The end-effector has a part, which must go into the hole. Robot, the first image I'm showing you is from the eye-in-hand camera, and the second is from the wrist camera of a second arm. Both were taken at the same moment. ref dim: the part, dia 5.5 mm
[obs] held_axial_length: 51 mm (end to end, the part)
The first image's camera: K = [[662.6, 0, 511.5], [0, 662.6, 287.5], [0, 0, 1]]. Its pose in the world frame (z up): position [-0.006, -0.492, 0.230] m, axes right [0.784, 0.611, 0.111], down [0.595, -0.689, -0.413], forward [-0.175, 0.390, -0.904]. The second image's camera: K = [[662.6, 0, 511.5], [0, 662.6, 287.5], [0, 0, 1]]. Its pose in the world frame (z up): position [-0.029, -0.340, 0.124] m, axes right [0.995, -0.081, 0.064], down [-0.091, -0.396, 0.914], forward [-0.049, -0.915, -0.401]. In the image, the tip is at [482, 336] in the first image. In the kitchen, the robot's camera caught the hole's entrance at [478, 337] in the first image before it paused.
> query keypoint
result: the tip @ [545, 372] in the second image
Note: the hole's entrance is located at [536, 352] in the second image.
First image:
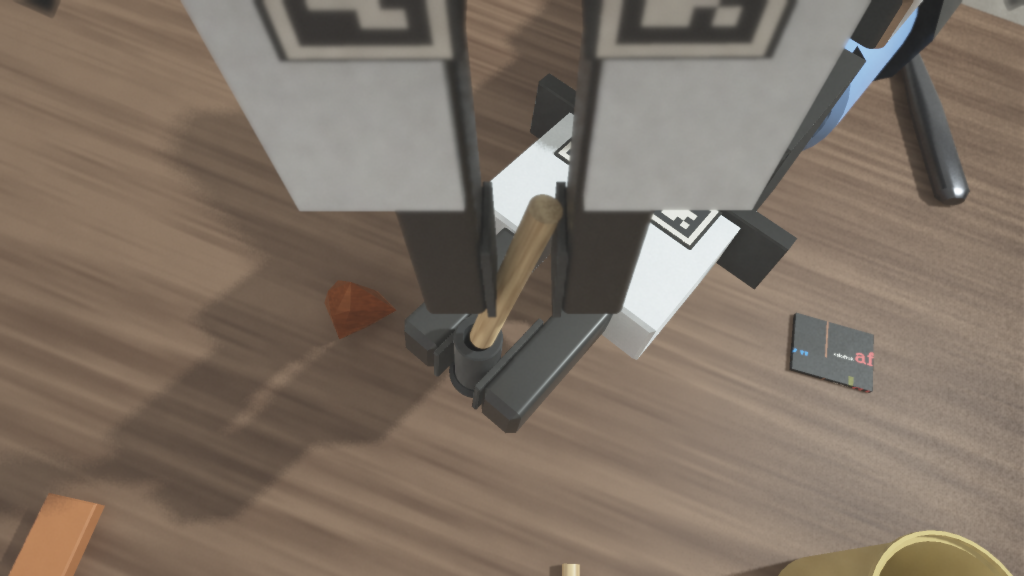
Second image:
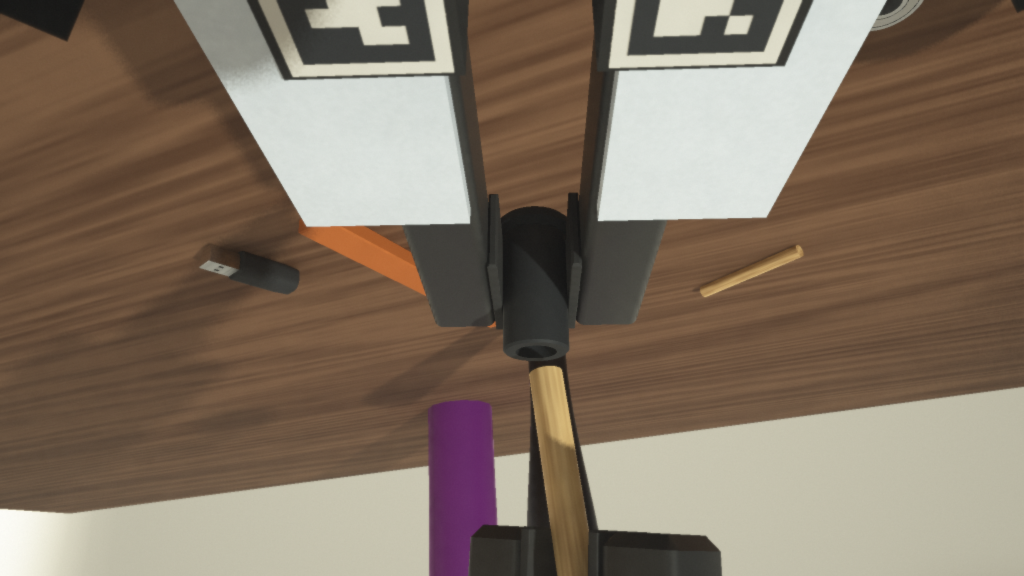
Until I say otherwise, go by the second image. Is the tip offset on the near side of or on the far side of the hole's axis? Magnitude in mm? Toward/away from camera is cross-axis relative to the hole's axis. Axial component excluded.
far side, 0.5 mm
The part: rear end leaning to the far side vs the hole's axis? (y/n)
no
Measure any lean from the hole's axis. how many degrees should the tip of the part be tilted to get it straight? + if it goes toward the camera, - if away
+7°
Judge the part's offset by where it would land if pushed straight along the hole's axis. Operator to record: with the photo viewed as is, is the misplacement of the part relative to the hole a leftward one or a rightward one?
Rightward
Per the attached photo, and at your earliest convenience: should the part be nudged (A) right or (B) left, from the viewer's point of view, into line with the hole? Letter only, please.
B
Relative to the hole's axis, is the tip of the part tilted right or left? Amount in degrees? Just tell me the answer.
left, 7 deg
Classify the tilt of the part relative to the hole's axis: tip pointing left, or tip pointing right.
left
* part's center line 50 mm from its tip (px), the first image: [544, 211]
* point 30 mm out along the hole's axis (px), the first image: [481, 275]
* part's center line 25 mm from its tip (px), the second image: [569, 528]
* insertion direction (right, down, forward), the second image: [0.00, -0.92, 0.39]
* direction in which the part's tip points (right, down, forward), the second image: [-0.12, -0.85, 0.51]
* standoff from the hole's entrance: 3.5 mm
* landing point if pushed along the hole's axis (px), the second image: [545, 352]
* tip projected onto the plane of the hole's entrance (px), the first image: [481, 342]
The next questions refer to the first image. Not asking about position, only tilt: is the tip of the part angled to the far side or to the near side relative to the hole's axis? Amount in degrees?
near side, 1 deg
